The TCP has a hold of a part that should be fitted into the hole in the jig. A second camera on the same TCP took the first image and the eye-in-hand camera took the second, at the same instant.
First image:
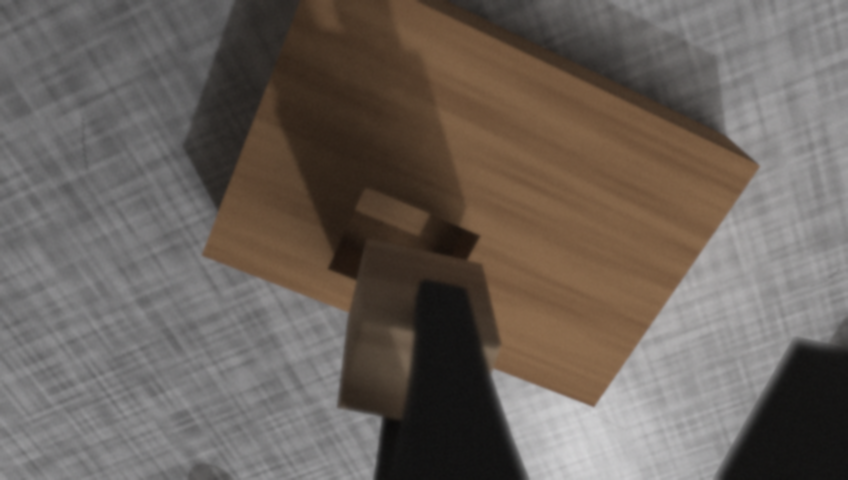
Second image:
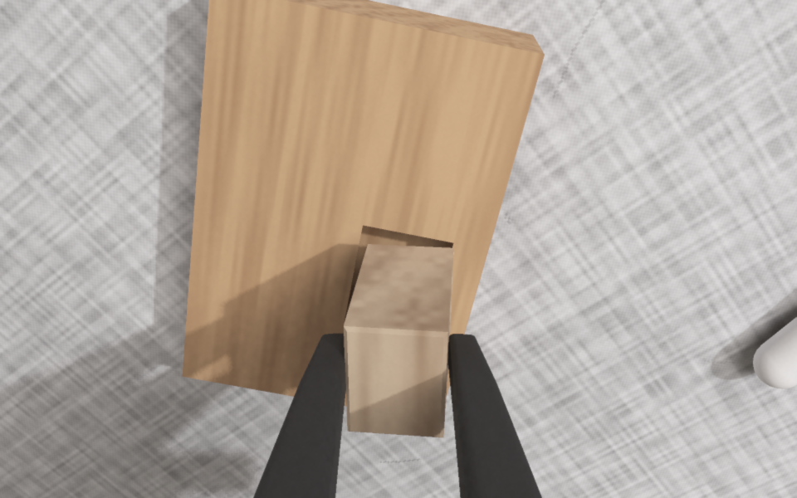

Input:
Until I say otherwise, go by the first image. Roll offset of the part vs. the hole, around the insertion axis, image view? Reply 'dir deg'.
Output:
ccw 11
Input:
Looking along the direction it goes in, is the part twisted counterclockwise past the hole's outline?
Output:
Yes.
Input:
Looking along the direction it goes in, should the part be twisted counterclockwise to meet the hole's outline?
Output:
No.
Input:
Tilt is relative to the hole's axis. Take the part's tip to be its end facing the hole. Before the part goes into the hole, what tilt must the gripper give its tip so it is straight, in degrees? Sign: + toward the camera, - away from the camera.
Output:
+3°
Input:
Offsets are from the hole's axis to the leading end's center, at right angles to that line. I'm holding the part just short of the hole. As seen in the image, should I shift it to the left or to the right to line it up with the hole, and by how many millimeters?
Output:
To the left, 2.0 mm
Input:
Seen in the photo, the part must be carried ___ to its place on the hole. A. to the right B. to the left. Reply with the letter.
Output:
B
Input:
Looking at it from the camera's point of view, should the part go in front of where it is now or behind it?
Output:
front
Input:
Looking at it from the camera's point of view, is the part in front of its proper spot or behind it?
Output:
behind
